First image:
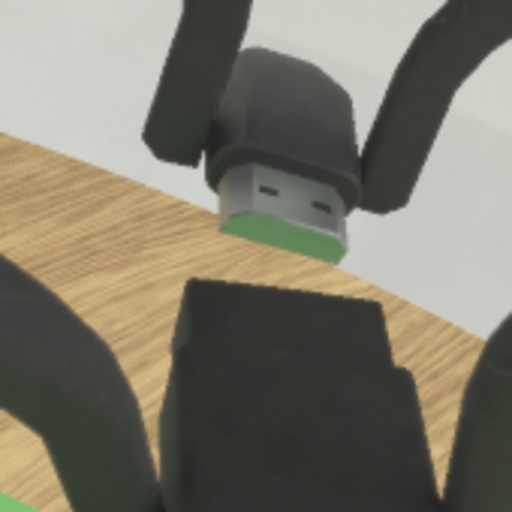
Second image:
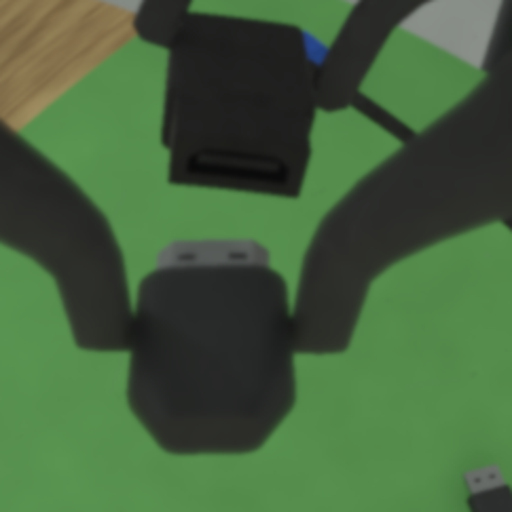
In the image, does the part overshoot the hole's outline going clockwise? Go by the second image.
No.
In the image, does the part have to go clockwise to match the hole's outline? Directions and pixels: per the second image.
Yes.
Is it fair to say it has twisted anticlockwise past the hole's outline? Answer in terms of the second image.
Yes
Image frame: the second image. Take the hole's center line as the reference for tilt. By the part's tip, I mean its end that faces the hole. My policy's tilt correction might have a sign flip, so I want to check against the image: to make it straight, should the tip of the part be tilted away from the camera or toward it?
The tip should be tilted toward the camera.
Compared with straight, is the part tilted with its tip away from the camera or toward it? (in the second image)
It's tilted with its tip away from the camera.
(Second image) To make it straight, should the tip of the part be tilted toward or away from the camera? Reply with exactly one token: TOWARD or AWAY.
TOWARD
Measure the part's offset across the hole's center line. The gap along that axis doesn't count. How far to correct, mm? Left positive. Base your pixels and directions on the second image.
-3 mm
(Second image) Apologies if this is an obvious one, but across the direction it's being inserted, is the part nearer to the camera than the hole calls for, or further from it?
further
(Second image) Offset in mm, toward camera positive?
-1 mm
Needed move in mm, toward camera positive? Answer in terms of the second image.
1 mm
